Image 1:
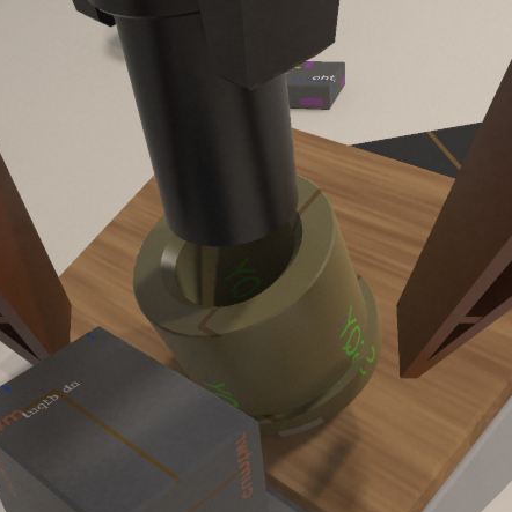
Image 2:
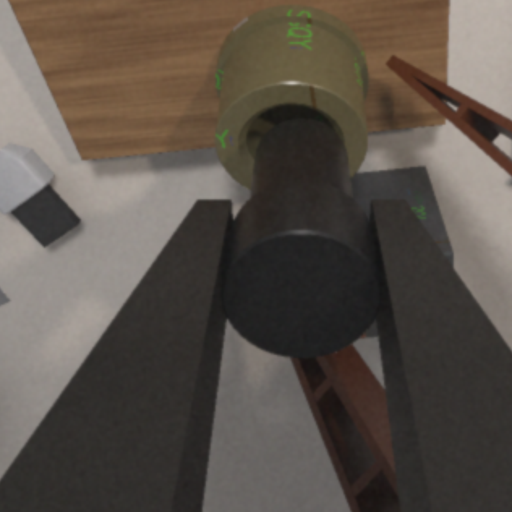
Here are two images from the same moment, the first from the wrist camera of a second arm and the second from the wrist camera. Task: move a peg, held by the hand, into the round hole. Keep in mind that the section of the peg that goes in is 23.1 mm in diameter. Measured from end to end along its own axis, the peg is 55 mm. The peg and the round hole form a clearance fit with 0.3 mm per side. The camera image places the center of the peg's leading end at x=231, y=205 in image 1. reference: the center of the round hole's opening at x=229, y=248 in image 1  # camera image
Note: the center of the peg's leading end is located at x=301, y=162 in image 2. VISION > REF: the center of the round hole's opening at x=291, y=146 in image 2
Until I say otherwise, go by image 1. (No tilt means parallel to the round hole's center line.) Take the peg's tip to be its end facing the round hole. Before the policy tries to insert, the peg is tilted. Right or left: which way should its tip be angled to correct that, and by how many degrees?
Right, 14 degrees
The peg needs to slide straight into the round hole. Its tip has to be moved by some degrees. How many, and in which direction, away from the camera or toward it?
6 degrees, away from the camera.
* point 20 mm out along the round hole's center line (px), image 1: x=186, y=164
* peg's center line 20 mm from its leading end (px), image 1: x=211, y=91
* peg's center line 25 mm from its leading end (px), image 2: x=301, y=213
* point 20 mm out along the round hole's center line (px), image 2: x=291, y=200
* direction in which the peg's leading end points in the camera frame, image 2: [0.00, -0.53, 0.85]
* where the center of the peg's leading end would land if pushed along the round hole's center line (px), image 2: x=301, y=137
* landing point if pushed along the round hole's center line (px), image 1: x=249, y=242
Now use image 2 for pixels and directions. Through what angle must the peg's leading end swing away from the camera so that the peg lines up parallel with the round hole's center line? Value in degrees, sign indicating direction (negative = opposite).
-15
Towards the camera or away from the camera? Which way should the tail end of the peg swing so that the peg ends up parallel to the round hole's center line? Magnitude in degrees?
15° away
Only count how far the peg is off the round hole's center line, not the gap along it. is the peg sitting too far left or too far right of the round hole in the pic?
too far right
